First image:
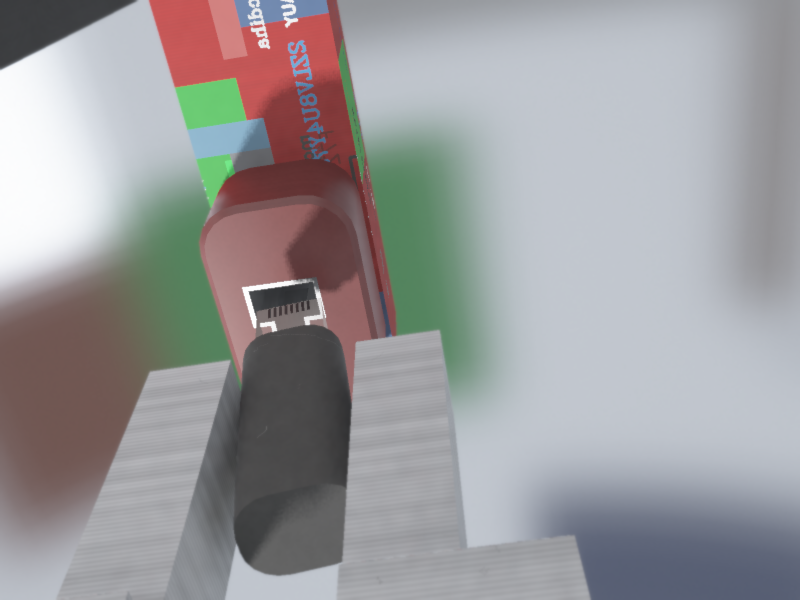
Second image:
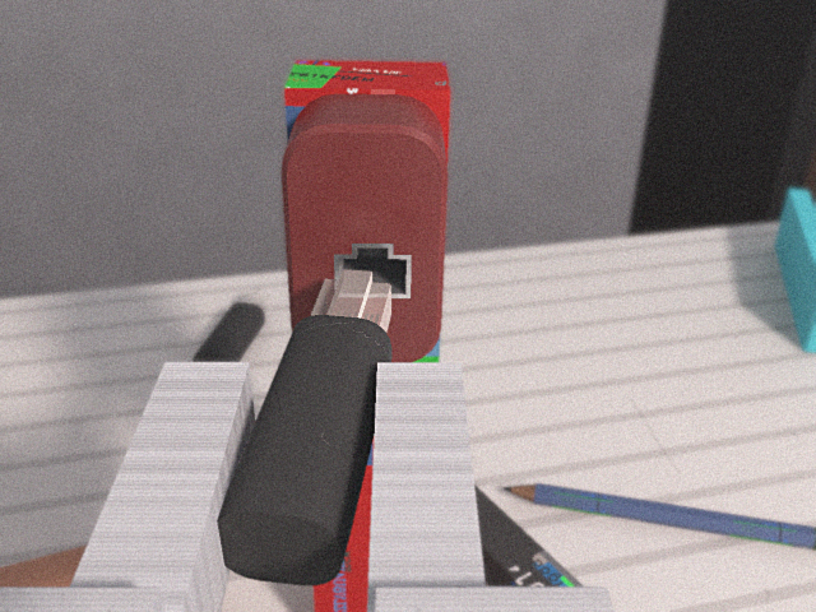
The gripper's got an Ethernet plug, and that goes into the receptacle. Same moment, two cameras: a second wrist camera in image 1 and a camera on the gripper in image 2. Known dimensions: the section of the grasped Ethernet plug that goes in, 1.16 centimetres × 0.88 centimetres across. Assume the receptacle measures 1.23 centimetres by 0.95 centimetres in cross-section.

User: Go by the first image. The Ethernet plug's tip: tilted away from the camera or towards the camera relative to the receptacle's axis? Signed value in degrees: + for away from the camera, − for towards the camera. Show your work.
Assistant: If it were straight, the Ethernet plug would be seen about 33° from end-on
It's seen about 27° from end-on
Its back end leans 33 - 27 = 6° towards the camera, so its tip points away from the camera
So: 6

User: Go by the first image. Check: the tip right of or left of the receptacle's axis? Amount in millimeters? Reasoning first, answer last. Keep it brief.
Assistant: Tip at (292, 320), receptacle at (284, 302)
Gap along the axis ≈ 7.0 mm
Pushed straight in, it lands at (296, 300)
Its miss has a component of 10.9 px right
Scale that way ≈ 5.39 px/mm
Offset = 10.9 / 5.39 = 2.0 mm
So: 2.0 mm right

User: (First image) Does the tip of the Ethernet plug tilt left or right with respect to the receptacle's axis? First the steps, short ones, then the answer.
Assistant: Tip at (292, 320)
50 mm back along its center line: (300, 496)
If it were straight, that would be at (255, 525)
The difference has a component of 39.0 px right
At about 7.82 px/mm, that's 39.0 / 7.82 = 5.0 mm
Its back end leans asin(5.0 / 50) = 6° that way, so its tip points left
So: left

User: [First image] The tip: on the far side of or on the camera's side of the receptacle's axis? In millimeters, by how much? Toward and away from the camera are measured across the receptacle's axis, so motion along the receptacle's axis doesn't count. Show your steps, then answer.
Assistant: The first image: tip at (292, 320), receptacle at (284, 302)
The second image: tip at (358, 296), receptacle at (372, 276)
Let g be the gap along the axis, d the offset away from the first image's camera, and s the offset to the right in the first image
s ≈ 2.0 mm
In the first image it looks 2.7 mm out along the axis: 0.52 g + 0.85 d - 0.01 s = 2.7
In the second image it looks 3.6 mm out along the axis: 0.48 g - 0.83 d - 0.28 s = 3.6
Solving: g = 6.9 mm, d = -1.0 mm
So: 1.0 mm to the camera's side

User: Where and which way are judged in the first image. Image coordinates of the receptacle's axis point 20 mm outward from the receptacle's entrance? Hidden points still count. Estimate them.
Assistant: (272, 364)

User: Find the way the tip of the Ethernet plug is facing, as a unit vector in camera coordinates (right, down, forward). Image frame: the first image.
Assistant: [-0.13, -0.43, 0.89]

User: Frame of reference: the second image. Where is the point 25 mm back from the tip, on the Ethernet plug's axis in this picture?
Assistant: (329, 386)

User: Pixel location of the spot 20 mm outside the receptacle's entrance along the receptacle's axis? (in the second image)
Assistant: (369, 334)

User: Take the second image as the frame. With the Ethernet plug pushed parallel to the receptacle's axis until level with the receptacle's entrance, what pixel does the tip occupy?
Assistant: (360, 277)

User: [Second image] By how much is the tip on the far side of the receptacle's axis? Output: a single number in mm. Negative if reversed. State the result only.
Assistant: 0.4
